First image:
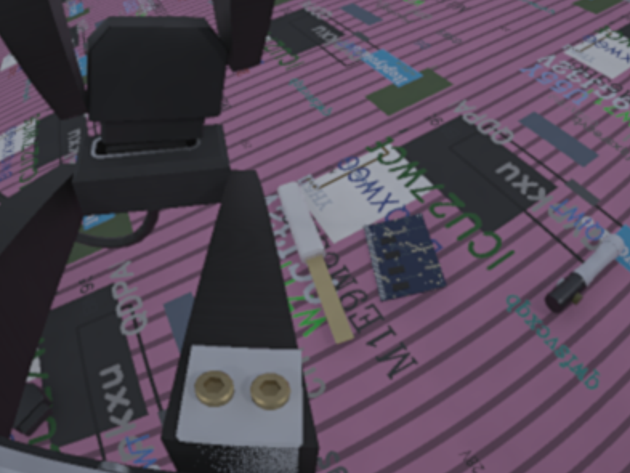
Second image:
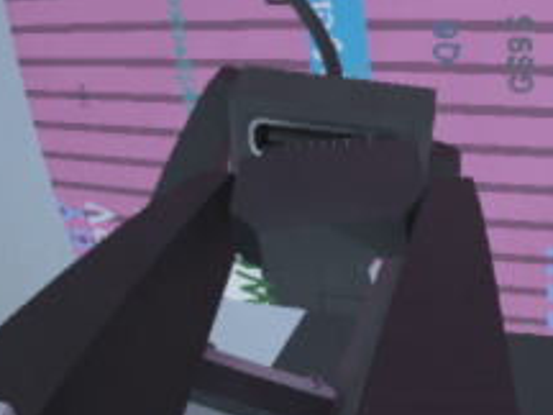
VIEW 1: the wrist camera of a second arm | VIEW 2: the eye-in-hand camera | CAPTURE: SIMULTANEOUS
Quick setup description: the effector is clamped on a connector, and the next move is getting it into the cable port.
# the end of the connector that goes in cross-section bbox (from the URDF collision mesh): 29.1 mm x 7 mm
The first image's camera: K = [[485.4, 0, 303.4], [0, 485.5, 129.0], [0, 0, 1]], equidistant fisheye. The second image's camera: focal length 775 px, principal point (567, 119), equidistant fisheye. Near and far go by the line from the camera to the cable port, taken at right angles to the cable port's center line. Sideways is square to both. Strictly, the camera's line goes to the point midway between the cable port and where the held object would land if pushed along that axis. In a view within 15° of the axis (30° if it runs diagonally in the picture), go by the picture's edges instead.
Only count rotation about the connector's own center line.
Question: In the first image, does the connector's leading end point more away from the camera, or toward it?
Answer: away
